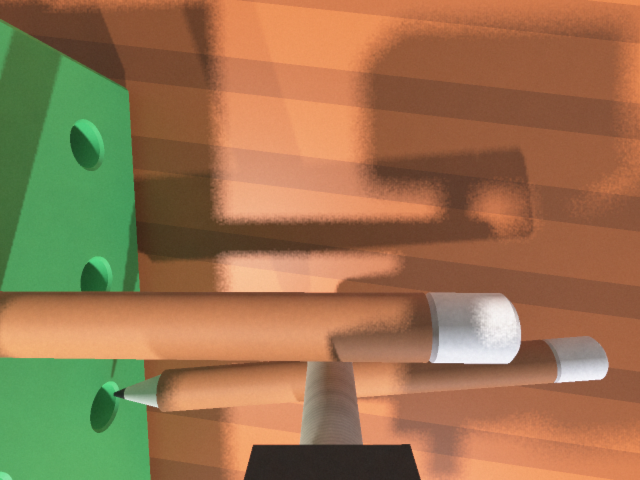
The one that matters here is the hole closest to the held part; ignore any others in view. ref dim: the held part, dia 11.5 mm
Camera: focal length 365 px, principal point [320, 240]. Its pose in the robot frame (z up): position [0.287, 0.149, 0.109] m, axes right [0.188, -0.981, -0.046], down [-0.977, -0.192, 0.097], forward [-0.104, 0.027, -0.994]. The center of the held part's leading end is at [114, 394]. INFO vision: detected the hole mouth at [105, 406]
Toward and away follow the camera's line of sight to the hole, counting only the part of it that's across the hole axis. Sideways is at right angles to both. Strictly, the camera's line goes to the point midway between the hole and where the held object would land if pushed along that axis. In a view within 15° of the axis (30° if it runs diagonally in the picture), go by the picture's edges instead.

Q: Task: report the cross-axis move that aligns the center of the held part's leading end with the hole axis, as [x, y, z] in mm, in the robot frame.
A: [-2.9, -0.6, 1.5]

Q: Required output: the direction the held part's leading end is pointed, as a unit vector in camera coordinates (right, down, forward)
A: [-0.99, 0.09, 0.04]

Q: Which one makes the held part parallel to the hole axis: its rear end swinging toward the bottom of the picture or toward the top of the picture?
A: Down

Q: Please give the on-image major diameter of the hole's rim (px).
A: 47 px

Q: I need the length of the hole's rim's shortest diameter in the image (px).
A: 23 px

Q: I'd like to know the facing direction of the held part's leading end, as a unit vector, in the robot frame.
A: [-0.28, 0.96, 0.01]

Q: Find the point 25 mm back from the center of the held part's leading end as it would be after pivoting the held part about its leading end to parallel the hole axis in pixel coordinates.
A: [198, 395]

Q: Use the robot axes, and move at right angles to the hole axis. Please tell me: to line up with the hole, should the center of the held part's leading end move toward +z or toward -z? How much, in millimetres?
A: +z, 2 mm

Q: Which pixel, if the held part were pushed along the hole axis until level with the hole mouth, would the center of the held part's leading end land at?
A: [108, 394]

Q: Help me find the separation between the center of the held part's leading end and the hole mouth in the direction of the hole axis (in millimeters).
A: 2 mm

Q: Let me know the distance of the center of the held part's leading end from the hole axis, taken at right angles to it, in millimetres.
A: 3 mm
